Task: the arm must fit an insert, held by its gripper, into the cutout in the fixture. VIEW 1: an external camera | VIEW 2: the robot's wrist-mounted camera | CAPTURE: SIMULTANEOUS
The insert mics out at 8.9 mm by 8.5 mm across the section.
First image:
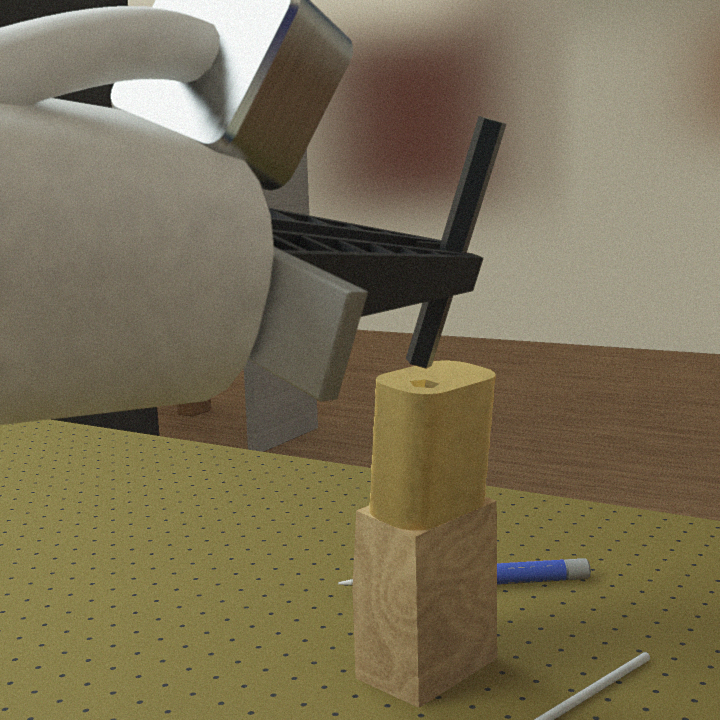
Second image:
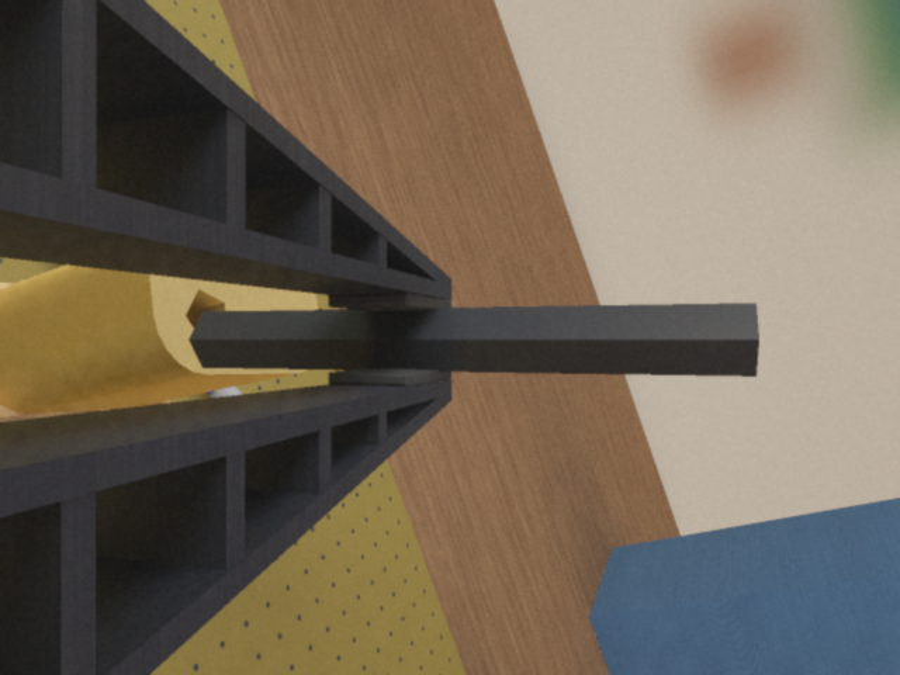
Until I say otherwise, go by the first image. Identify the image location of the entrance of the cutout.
(424,383)
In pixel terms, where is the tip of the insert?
(418,363)
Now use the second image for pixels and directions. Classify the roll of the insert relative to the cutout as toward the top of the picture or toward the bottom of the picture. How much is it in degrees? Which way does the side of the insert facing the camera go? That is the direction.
Down, 3 degrees
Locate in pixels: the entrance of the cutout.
(208,317)
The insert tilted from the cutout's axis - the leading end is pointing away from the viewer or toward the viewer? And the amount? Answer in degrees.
Toward, 5 degrees
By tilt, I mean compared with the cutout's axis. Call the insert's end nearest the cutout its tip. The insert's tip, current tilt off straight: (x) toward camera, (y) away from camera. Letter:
x
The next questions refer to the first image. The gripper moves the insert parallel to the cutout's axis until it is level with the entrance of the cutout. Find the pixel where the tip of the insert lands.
(416,394)
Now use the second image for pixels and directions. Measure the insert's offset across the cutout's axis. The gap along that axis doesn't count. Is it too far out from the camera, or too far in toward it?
Too far in toward the camera, 12.9 mm.
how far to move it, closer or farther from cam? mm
farther, 12.9 mm
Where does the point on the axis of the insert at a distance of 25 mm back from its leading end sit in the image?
(350,339)
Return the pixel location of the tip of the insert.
(208,339)
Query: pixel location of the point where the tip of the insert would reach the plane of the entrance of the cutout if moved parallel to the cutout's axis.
(160,351)
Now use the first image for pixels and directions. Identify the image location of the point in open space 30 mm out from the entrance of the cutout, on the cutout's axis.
(430,297)
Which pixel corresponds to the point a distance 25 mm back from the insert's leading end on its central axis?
(440,291)
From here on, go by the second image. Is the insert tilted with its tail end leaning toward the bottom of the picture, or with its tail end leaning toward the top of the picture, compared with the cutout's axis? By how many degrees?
Down, 12 degrees
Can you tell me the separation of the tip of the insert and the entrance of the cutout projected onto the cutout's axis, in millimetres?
10.7 mm
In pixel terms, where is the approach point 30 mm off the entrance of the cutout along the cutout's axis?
(344,280)
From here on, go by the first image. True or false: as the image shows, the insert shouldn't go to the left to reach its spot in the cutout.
True
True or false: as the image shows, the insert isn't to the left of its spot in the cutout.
False
